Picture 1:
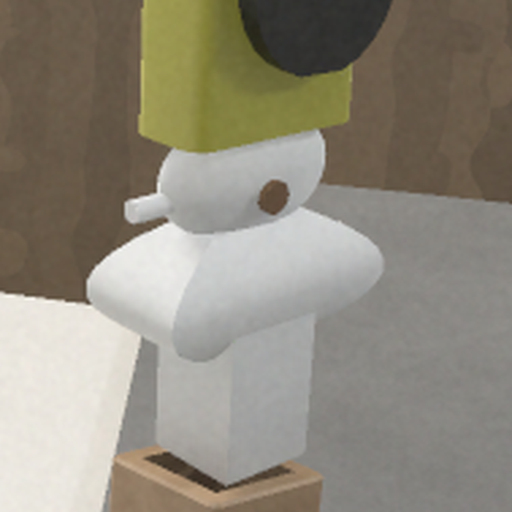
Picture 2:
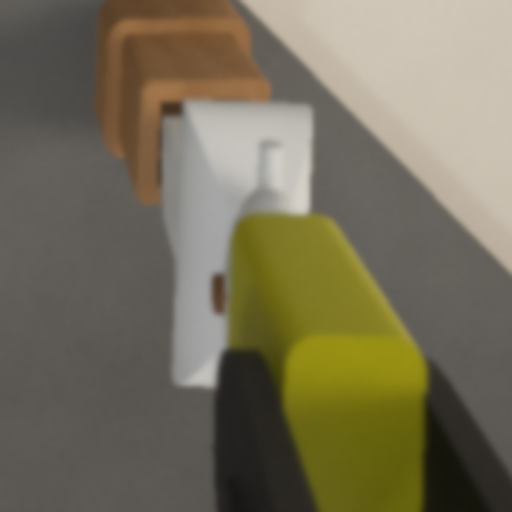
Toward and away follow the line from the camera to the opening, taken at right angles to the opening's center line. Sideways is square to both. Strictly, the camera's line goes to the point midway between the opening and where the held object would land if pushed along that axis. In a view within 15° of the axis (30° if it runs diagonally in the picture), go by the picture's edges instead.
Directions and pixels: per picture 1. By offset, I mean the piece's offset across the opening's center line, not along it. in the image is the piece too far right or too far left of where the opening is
too far right
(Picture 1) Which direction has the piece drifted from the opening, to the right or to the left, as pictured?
It has drifted to the right.
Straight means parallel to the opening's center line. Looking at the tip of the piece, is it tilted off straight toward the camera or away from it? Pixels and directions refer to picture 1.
Away
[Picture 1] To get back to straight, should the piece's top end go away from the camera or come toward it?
Away
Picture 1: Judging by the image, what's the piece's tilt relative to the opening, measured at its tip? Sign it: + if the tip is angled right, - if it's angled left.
2°
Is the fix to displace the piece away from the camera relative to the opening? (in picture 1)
No
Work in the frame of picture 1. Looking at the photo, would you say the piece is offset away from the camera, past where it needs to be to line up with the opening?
Yes
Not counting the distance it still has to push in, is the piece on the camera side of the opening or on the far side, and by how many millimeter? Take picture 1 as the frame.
On the far side, 1.1 mm.
